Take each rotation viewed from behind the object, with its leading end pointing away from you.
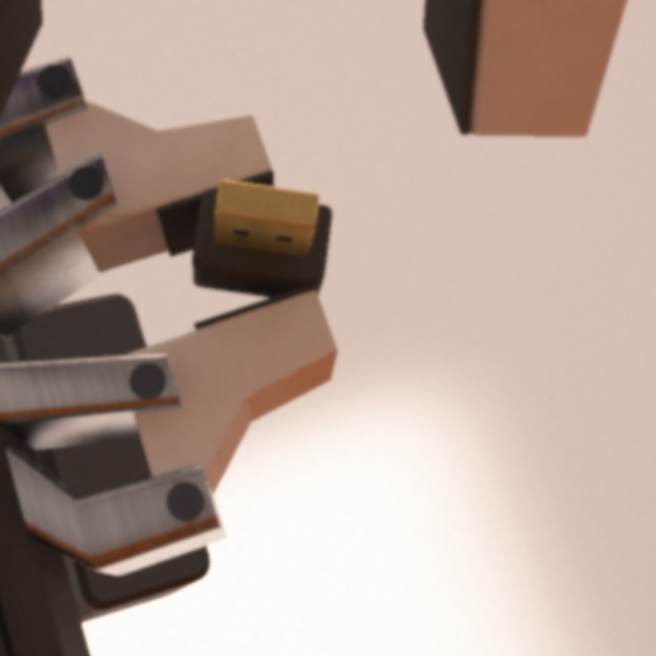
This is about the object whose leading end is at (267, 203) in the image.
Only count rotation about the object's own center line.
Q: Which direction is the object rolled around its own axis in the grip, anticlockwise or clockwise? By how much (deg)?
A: Anticlockwise, 26.8°
